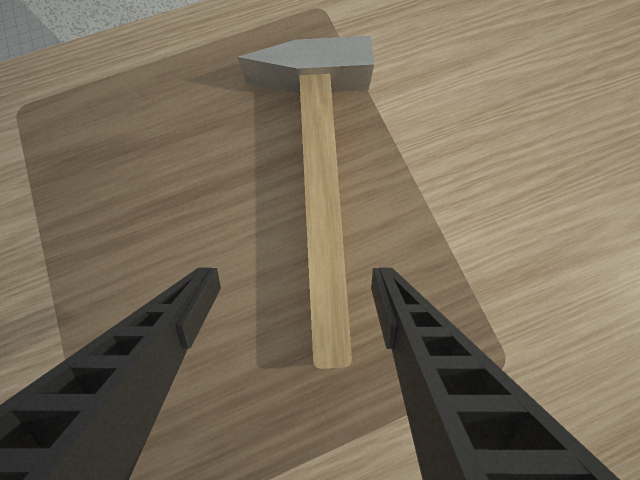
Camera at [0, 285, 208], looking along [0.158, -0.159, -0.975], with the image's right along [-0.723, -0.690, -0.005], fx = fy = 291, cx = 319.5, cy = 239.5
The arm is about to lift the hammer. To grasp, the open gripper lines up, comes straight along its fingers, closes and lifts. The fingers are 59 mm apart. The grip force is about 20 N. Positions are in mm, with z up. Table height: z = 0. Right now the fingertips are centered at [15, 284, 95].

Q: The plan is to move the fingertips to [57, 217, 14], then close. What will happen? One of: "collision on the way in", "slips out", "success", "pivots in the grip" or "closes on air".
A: pivots in the grip
